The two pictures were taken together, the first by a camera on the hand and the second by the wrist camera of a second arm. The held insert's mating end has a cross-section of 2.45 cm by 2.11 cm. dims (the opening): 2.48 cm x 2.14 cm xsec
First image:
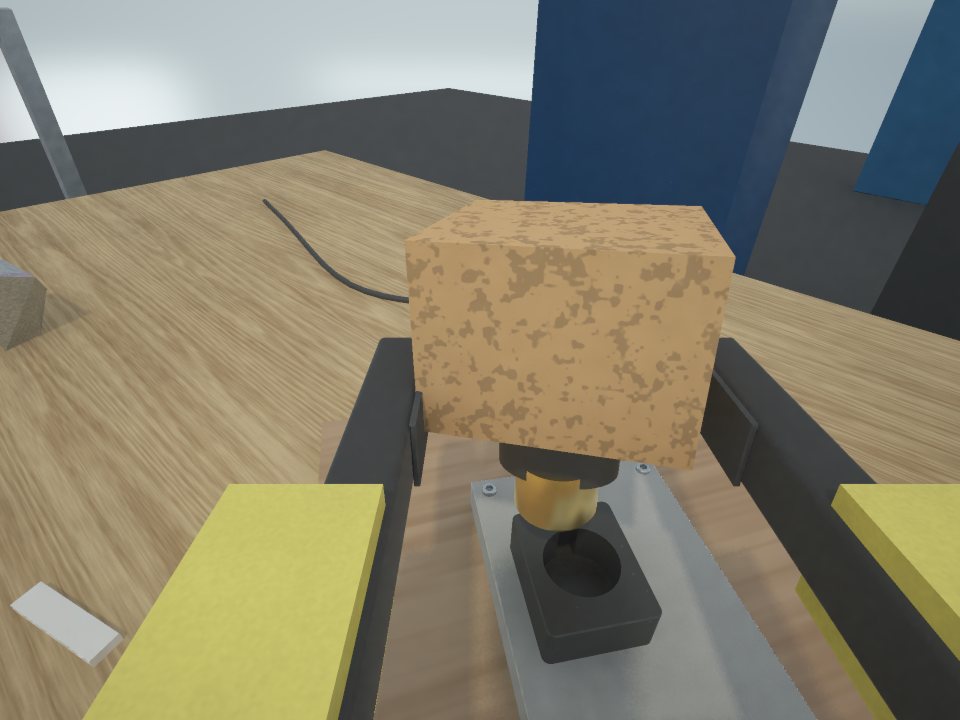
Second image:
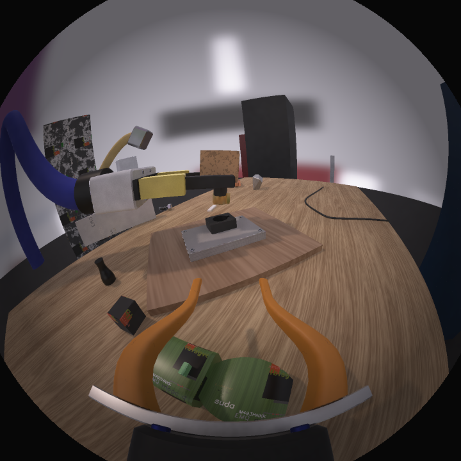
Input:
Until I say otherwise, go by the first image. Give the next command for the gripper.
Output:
Swing the held insert's rear end 4.5 degrees to the right and 8.2 degrees toward the viewer, pivoting on its tip. Roll it 26.6 degrees anticlockwise, as seen from its rear end. Move the held insert 10 mm to the right and 1 mm toward the viewer. Then guide it straight in.
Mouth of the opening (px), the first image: [581, 560]
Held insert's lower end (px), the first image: [554, 503]
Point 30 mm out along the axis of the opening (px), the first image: [598, 486]
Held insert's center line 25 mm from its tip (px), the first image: [560, 421]
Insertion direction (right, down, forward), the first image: [-0.02, 0.82, 0.57]
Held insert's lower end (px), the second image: [219, 203]
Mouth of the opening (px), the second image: [220, 218]
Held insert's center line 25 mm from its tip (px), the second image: [220, 185]
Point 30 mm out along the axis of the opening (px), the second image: [217, 197]
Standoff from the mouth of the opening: 20 mm
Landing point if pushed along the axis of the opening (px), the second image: [221, 215]
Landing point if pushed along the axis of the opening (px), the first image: [547, 549]

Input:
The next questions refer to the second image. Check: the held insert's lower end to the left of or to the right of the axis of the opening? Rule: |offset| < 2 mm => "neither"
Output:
Right

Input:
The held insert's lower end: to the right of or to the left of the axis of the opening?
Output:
Right

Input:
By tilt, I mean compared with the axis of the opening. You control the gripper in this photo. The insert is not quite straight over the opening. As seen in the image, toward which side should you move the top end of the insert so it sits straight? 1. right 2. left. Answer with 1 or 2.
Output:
2

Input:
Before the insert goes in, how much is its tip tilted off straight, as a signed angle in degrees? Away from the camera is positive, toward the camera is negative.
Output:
-2.9°

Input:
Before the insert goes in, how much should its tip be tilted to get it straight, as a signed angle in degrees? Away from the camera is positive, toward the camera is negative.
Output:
+2.9°
